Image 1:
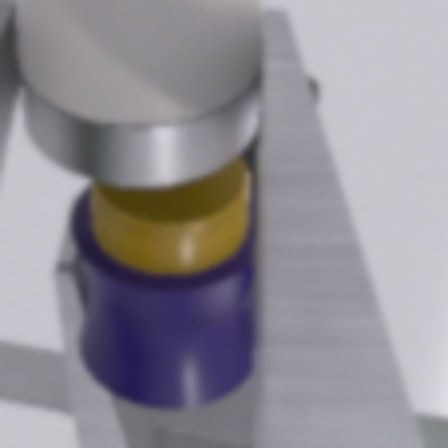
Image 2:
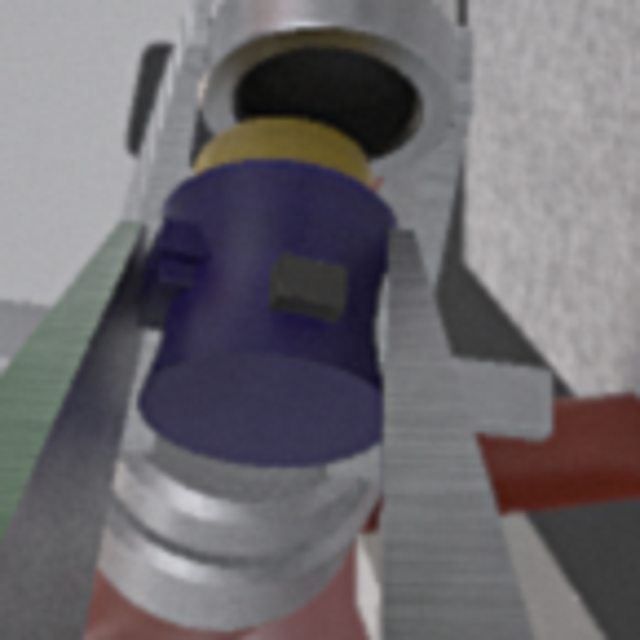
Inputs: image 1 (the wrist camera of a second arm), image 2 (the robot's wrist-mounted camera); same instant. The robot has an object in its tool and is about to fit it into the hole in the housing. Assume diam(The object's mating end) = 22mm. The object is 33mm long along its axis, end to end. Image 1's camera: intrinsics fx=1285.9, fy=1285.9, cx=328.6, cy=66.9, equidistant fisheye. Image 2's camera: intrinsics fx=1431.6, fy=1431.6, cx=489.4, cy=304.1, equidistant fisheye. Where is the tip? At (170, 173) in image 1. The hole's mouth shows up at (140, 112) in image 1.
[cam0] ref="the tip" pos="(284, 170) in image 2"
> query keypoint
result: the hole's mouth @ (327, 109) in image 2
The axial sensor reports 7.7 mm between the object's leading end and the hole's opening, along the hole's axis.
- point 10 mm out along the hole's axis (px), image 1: (141, 169)

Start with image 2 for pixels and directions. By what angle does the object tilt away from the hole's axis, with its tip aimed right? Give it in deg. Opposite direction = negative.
0.0
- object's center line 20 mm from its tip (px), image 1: (170, 277)
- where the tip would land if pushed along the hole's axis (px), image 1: (170, 129)
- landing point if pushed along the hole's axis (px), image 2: (289, 121)
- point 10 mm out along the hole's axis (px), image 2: (322, 174)
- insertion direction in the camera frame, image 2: [-0.01, -0.86, 0.51]

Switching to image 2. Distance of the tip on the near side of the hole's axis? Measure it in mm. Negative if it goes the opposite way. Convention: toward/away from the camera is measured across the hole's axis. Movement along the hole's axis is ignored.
-3

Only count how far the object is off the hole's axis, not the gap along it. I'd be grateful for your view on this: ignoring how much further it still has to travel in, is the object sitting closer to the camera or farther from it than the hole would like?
farther

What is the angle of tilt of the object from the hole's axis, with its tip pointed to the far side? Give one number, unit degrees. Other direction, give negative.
0.0

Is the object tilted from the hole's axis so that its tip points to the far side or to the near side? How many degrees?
0.0 degrees
